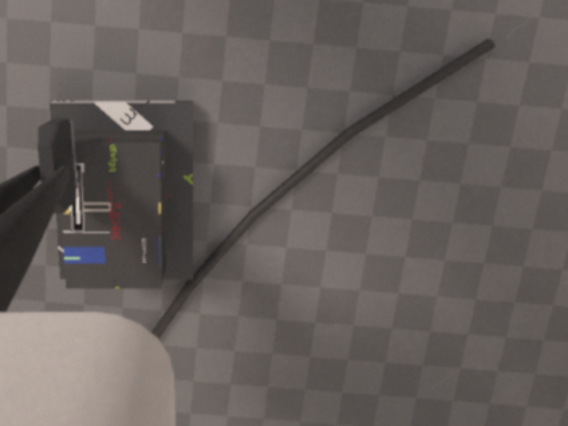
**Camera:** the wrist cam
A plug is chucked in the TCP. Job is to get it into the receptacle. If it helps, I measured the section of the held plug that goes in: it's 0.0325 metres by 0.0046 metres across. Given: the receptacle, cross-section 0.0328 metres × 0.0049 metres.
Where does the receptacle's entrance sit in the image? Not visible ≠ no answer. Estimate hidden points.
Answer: (76, 198)
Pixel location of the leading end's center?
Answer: (70, 155)
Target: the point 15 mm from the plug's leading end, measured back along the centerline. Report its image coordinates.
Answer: (59, 165)
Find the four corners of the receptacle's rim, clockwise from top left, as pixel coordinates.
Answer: (70, 165), (80, 165), (83, 230), (73, 230)
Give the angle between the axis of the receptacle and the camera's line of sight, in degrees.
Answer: 25 deg
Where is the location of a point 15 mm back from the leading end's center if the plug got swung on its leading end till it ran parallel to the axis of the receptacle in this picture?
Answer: (59, 163)
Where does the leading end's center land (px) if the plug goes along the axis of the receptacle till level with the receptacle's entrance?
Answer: (72, 154)
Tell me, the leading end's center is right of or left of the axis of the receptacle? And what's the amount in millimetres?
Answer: Left, 1.2 mm
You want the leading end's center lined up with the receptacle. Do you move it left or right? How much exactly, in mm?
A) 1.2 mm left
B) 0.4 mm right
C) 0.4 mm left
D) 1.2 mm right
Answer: D
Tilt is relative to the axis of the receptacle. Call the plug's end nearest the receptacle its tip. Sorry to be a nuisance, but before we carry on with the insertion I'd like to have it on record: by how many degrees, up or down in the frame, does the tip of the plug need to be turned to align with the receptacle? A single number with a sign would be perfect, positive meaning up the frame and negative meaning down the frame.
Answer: -3°
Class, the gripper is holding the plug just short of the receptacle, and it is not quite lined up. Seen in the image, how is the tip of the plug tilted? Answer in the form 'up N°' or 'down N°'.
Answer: up 3°
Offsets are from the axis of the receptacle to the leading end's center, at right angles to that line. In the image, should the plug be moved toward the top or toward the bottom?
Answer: Bottom
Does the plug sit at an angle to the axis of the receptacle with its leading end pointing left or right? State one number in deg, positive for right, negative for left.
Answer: 2
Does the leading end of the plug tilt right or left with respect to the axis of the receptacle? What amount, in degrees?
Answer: Right, 2 deg
